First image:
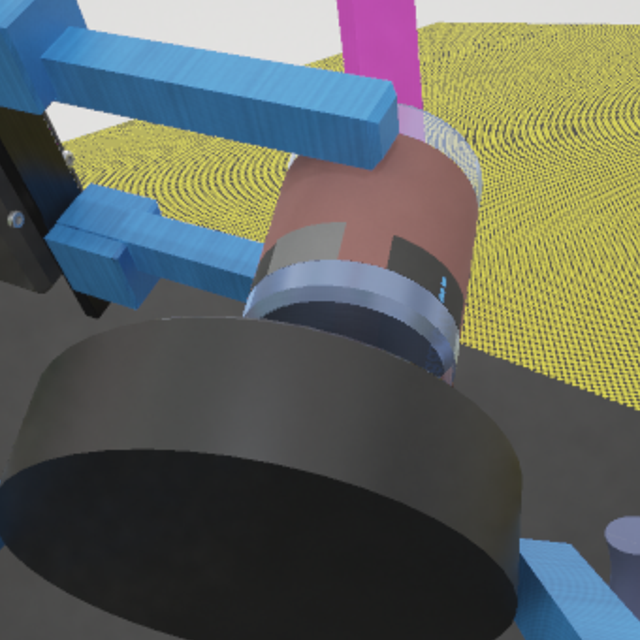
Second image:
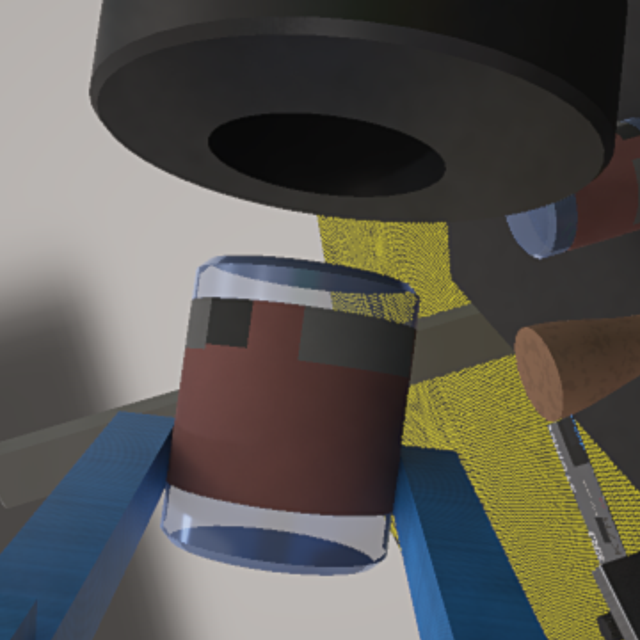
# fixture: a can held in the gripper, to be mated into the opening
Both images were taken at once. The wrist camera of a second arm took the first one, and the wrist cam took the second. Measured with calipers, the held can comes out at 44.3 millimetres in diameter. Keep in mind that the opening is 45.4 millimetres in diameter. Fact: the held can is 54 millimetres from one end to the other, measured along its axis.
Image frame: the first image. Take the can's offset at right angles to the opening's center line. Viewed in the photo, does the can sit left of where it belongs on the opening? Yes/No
No

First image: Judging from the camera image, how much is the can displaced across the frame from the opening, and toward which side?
6.5 mm toward the right

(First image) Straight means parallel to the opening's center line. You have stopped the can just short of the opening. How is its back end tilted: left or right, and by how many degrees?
Right, 2°

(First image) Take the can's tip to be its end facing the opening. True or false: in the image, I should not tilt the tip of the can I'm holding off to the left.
True

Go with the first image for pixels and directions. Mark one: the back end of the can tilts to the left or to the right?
right

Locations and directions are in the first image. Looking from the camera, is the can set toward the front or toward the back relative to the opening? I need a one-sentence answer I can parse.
It is set toward the front.

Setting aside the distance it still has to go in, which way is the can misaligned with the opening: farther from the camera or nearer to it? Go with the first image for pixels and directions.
Nearer

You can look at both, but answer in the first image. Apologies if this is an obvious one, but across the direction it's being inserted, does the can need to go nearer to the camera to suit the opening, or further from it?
further
